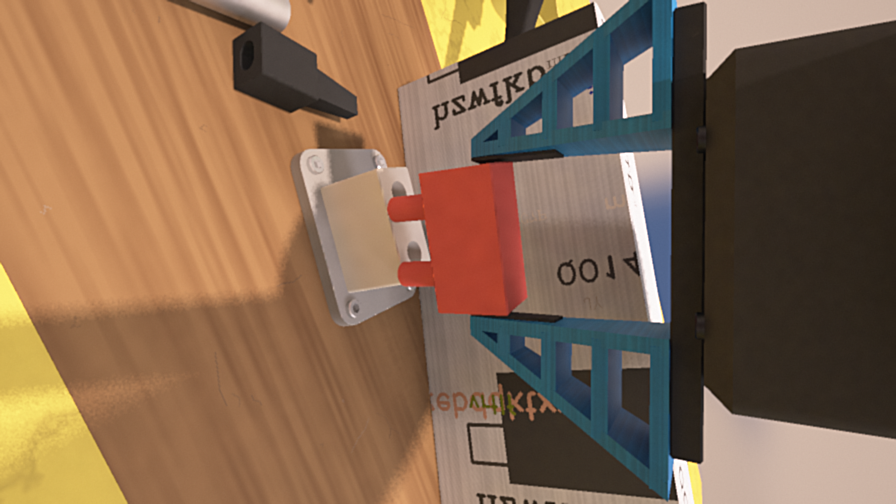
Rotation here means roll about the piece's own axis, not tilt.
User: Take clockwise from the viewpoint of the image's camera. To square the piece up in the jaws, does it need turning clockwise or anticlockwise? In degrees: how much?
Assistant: clockwise, 11.7°
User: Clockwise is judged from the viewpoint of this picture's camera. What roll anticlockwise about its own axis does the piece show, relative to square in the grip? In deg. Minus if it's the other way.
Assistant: +11.7
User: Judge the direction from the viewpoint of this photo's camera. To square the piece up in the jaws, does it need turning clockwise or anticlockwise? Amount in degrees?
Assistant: clockwise, 11.7°
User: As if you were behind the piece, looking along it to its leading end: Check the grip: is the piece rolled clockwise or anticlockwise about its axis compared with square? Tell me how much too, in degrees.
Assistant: anticlockwise, 11.7°
